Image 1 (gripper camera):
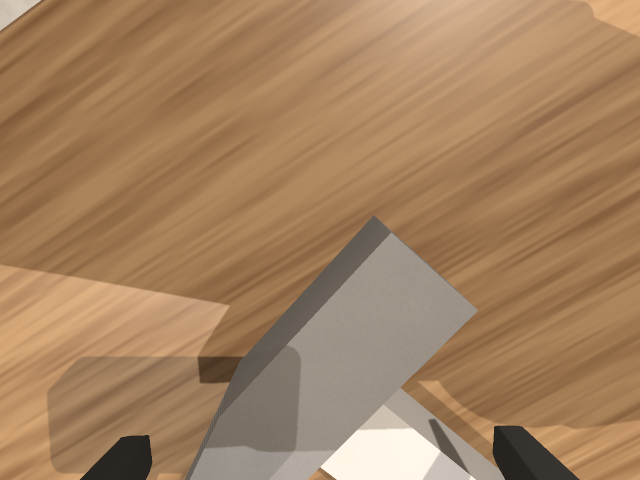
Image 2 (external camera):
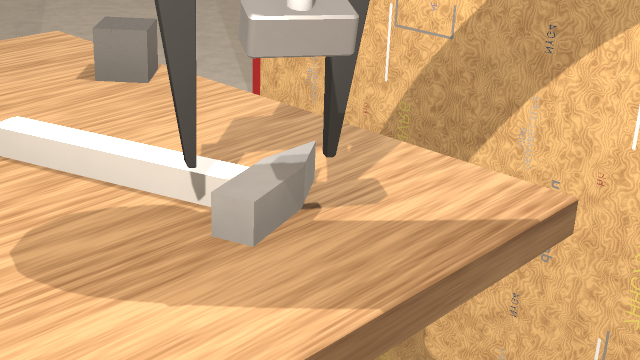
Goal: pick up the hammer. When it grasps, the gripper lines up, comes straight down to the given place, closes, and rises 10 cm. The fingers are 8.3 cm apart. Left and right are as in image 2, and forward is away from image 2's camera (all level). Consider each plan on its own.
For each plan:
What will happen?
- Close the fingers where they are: The fingers miss it, and close on air.
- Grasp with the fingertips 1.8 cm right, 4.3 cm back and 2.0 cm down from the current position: It slips out as the fingers close.
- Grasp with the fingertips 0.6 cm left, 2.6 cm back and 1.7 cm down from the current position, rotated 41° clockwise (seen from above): It's held firmly, and lifts cleanly.
